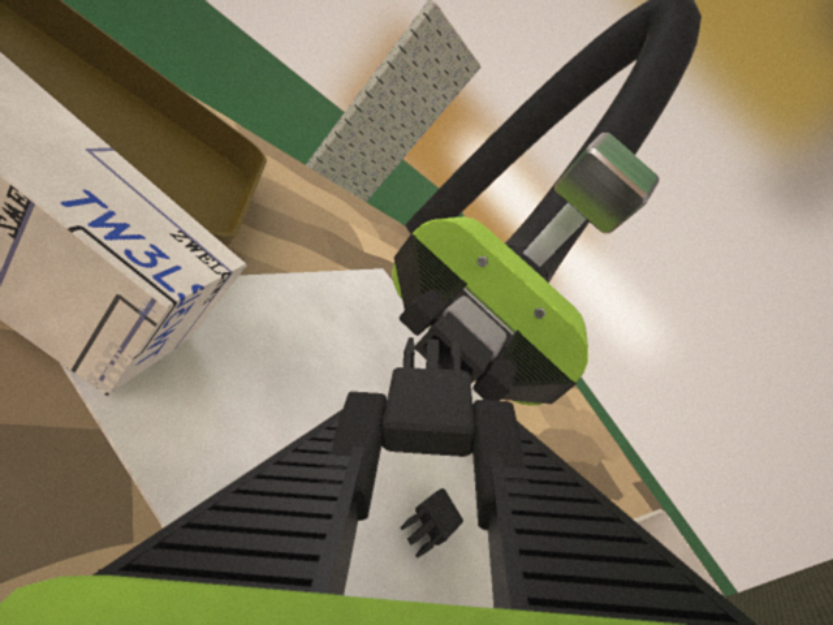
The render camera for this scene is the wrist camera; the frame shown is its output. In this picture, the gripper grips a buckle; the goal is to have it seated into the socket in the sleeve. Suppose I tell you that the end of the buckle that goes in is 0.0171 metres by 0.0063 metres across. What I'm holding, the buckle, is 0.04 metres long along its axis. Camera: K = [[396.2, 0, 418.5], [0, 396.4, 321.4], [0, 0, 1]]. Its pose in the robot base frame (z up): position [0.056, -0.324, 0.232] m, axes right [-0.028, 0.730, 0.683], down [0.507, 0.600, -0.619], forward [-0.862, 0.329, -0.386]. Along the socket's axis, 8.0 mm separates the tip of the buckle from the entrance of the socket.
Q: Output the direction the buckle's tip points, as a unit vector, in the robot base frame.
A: [-1.00, 0.04, 0.01]
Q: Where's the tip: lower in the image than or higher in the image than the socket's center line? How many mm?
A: Higher, 6.7 mm
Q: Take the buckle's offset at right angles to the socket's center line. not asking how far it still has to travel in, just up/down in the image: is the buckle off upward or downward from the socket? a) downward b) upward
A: b
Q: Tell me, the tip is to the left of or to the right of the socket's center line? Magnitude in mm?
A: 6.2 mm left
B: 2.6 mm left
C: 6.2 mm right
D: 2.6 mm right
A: B
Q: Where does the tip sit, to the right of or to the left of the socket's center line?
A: Left
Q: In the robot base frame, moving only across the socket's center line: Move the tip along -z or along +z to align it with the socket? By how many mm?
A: -z, 2.9 mm
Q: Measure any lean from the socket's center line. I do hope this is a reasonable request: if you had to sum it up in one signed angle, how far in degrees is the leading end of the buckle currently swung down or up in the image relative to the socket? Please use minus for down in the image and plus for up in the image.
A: +13°
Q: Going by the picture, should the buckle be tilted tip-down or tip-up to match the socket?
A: tip-down
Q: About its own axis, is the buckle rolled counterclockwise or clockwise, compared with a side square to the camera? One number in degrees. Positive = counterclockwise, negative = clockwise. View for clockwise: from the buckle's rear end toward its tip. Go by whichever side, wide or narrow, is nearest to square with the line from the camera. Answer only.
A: 0
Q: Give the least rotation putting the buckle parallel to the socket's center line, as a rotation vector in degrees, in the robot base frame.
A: [0, 3, -21]
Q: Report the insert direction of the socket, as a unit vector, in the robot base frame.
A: [-0.92, 0.39, 0.05]
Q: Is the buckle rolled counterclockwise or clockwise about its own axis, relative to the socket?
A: Counterclockwise
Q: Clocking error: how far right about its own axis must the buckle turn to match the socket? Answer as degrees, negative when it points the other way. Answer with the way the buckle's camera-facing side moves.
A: 35
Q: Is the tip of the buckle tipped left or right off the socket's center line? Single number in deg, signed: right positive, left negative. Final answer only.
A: -16
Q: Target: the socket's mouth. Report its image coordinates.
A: [447, 359]
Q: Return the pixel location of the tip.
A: [432, 347]
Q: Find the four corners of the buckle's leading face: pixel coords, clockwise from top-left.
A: [408, 337], [458, 340], [456, 356], [408, 354]
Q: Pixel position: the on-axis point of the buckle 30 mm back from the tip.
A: [429, 413]
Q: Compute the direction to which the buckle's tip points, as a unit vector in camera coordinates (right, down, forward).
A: [0.06, -0.49, 0.87]
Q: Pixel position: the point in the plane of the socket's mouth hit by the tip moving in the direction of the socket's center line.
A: [440, 339]
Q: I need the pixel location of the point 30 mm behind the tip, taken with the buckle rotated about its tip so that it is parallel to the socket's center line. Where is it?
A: [393, 386]
